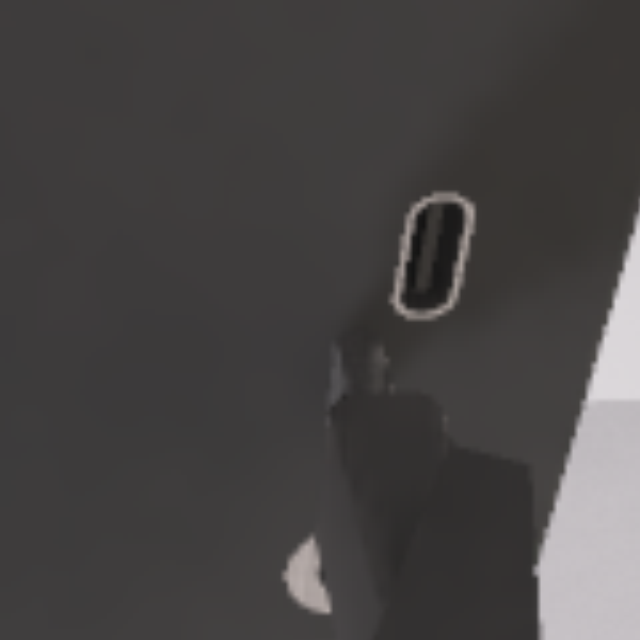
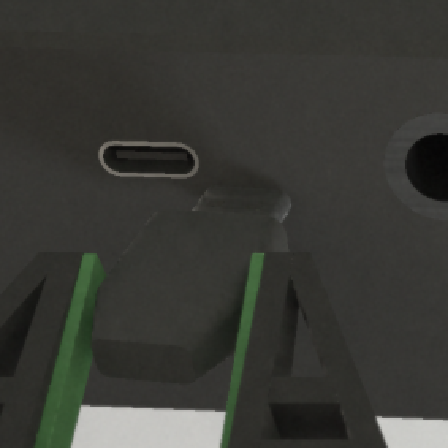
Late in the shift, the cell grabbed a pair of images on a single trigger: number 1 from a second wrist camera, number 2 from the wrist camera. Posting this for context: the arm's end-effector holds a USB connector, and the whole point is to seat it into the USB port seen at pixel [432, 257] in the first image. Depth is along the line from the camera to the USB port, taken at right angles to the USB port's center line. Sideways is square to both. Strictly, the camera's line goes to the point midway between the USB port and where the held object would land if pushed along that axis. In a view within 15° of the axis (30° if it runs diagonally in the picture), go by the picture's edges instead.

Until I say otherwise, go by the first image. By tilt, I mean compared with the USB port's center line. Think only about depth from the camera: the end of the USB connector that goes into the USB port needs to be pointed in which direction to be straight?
Toward the camera

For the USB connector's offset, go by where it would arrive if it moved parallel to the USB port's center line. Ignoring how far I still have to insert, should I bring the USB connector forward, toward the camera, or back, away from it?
I should bring it forward.

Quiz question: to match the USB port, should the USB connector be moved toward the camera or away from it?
Toward it

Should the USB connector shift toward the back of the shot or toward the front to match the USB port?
Toward the front

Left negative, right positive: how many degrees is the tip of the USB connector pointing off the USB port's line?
2°

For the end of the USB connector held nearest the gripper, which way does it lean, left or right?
left

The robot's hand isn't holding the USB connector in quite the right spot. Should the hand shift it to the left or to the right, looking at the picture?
It should shift it to the right.

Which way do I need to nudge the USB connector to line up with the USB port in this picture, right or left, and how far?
Right, 6 mm

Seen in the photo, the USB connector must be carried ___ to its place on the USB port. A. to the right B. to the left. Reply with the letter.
A
